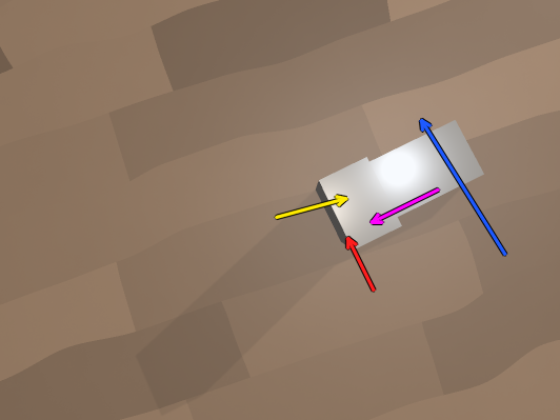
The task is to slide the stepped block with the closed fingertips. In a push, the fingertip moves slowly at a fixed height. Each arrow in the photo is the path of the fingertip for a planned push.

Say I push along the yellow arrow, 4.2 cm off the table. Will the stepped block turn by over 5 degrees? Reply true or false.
false
